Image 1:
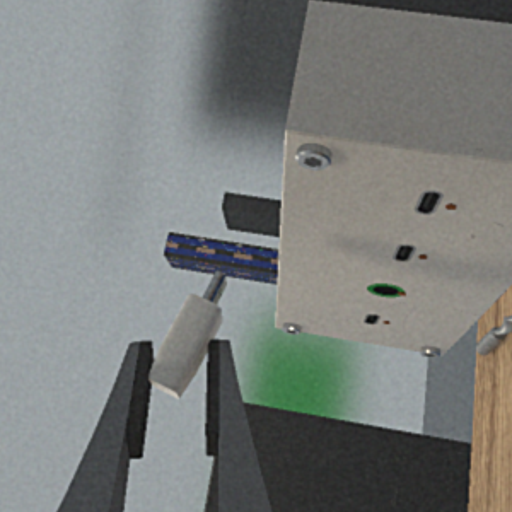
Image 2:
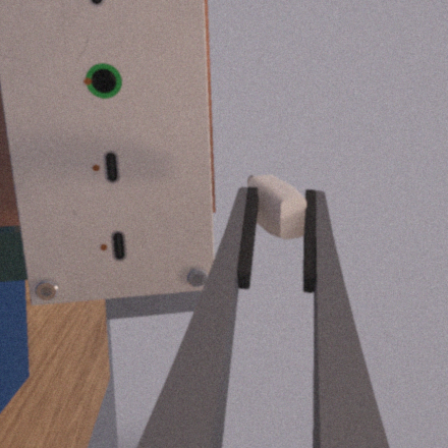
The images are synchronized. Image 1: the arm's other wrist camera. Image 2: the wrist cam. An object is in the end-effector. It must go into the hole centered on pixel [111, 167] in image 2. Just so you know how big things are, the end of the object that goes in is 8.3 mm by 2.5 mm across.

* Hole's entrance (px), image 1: (404, 253)
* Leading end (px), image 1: (221, 277)
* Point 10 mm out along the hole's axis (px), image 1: (401, 295)
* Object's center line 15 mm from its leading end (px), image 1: (188, 341)
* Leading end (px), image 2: (251, 189)
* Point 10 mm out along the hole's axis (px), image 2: (105, 176)
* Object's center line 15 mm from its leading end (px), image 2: (274, 205)
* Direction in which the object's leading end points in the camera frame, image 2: [-0.42, -0.19, 0.89]
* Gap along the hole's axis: 14.3 mm
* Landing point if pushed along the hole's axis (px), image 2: (245, 175)
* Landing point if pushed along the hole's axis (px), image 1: (234, 218)

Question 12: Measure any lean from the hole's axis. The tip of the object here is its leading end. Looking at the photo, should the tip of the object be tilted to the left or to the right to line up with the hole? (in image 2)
To the right.

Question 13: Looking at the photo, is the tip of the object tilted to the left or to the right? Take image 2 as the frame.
To the left.

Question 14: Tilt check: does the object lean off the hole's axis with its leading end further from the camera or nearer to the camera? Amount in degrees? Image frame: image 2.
4° further

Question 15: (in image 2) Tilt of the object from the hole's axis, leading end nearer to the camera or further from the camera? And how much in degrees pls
4° further

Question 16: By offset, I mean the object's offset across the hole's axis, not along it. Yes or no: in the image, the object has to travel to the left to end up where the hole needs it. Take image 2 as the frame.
Yes

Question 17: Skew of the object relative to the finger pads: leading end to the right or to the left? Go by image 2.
Left

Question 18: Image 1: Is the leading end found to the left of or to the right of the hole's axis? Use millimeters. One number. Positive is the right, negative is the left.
-38.6

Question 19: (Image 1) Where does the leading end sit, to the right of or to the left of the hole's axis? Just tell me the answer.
Left
